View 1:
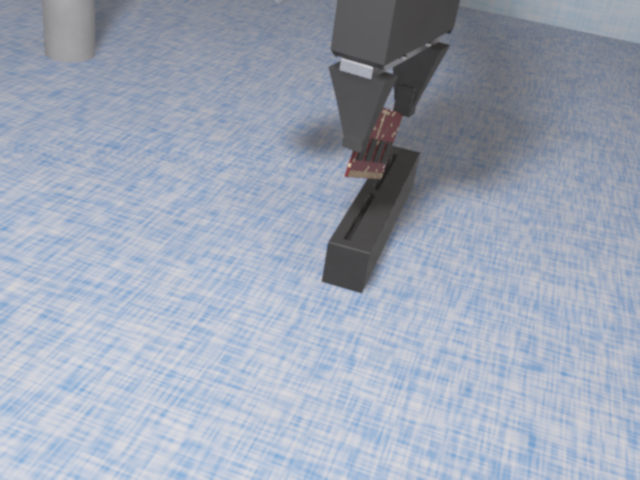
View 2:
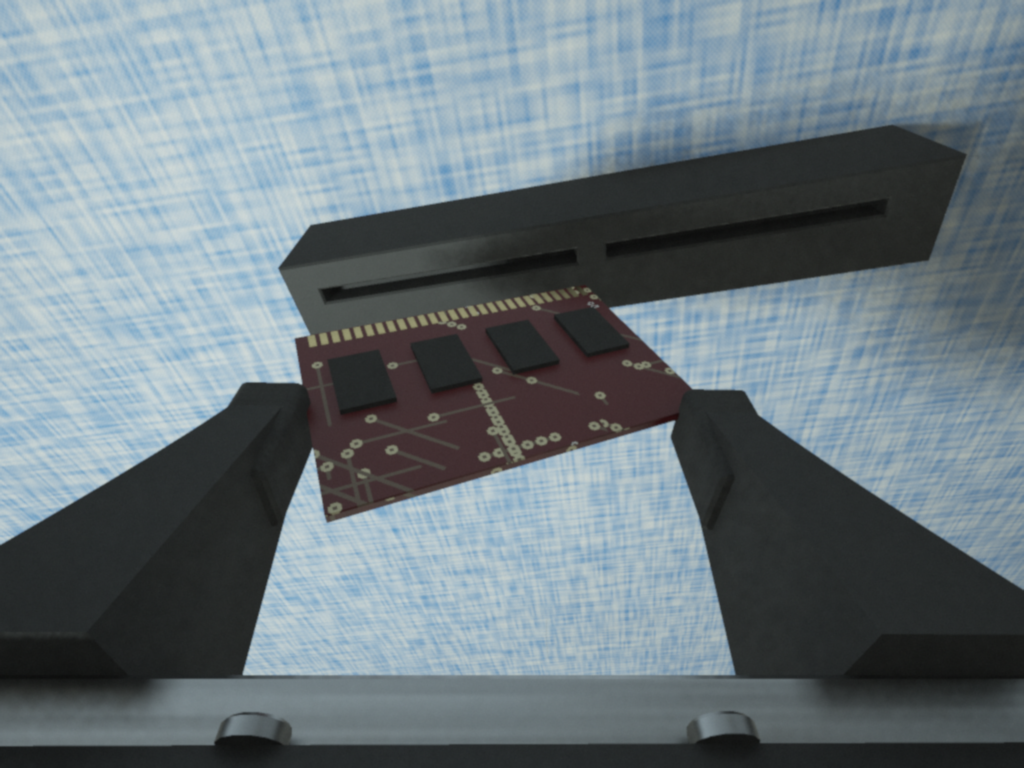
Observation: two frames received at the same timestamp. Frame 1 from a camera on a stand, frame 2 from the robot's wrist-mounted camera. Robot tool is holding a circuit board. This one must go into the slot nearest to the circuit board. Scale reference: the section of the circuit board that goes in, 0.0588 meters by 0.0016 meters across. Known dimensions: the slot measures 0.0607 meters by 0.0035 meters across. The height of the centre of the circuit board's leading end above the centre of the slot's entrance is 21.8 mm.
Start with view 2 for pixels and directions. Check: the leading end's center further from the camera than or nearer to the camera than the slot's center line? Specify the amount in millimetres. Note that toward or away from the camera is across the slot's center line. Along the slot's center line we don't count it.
4 mm nearer
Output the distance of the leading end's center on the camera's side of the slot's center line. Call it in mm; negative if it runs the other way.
+4
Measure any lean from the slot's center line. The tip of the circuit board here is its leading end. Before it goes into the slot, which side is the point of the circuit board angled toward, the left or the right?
It's angled toward the left.
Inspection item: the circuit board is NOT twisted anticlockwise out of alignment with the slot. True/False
True
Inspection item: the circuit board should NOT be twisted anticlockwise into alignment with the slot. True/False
False
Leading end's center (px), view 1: (363, 177)
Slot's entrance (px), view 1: (360, 215)
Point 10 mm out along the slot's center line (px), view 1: (363, 200)
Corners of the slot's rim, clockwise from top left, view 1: (370, 193), (375, 194), (349, 240), (343, 238)
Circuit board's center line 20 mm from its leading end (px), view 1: (375, 144)
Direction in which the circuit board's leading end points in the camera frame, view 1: [-0.32, 0.93, 0.19]
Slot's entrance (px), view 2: (447, 276)
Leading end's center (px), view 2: (452, 312)
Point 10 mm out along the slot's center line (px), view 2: (443, 298)
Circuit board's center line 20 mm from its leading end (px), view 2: (488, 371)
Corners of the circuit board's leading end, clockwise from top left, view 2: (299, 336), (580, 285), (579, 291), (301, 343)
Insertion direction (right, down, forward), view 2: [-0.01, -0.62, 0.78]
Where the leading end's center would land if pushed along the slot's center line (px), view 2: (459, 263)
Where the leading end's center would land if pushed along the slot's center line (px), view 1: (357, 211)
